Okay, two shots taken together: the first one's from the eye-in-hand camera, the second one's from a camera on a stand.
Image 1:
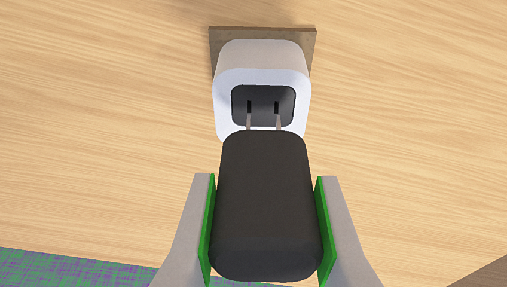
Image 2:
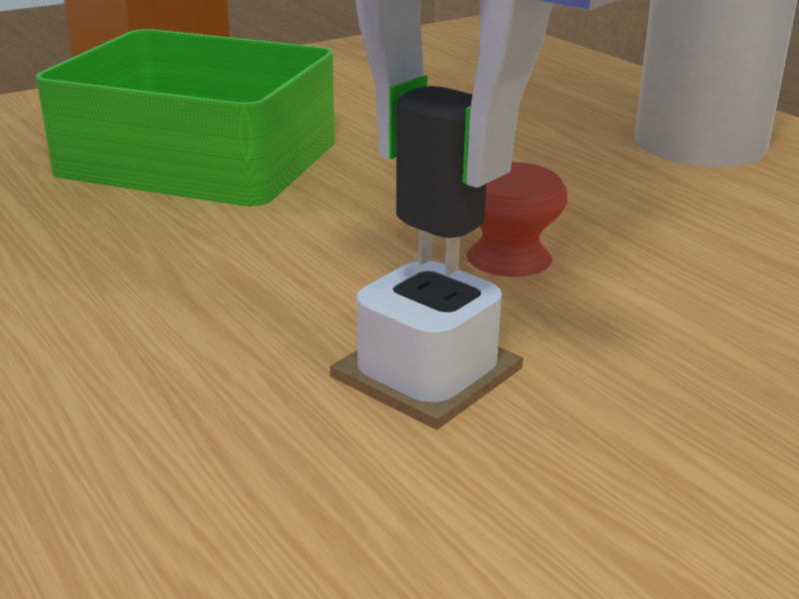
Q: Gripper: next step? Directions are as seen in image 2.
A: It's lined up and straight, so push it straight in.
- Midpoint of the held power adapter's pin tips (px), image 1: (263, 120)
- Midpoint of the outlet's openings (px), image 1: (262, 107)
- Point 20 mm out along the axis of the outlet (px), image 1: (263, 135)
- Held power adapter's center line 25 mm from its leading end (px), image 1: (263, 161)
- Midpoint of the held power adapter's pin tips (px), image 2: (438, 267)
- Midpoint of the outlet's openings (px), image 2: (437, 290)
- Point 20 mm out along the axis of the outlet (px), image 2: (438, 242)
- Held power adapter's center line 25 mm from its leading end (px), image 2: (440, 205)
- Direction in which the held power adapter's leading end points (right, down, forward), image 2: [-0.01, 0.87, 0.49]
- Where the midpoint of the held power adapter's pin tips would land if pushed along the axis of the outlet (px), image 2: (437, 290)
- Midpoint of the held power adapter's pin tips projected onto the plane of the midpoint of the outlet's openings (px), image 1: (263, 106)
